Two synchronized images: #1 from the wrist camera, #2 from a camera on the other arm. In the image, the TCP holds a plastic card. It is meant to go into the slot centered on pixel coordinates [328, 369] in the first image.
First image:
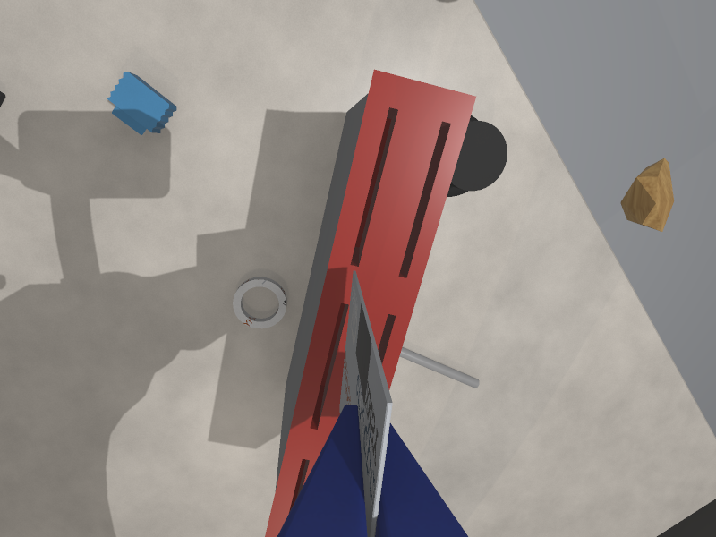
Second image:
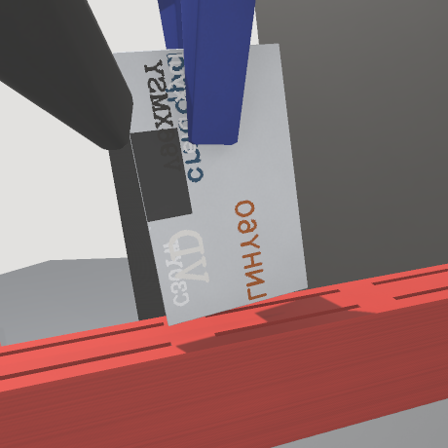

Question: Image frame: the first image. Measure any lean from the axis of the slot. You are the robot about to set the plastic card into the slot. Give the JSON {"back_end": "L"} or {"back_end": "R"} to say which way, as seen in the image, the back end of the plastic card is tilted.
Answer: {"back_end": "R"}
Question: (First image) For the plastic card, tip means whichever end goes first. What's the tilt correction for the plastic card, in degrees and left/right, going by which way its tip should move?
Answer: 5° right
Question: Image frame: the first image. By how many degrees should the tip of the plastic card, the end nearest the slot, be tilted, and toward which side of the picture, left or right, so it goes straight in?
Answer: 5° to the right
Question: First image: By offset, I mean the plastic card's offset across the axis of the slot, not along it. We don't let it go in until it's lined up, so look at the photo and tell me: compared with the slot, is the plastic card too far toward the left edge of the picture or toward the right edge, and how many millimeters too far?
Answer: Toward the right edge, 6 mm
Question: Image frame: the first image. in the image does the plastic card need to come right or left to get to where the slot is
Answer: left
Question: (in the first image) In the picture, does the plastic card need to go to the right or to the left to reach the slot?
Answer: It needs to go to the left.
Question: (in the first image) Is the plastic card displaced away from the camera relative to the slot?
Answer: No
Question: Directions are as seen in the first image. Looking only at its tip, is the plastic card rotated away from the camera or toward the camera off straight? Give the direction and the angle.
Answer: Away from the camera, 2°
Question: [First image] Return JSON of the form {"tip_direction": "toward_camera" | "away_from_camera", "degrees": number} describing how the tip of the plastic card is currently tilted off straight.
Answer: {"tip_direction": "away_from_camera", "degrees": 2}
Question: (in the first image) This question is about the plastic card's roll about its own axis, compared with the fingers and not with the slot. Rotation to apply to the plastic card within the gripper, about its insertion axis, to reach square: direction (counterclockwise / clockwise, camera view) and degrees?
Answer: counterclockwise, 3°
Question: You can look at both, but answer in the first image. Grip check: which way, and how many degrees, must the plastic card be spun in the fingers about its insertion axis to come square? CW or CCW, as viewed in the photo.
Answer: CCW 3°
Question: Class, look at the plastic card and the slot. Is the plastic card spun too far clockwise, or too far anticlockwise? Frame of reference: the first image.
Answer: anticlockwise
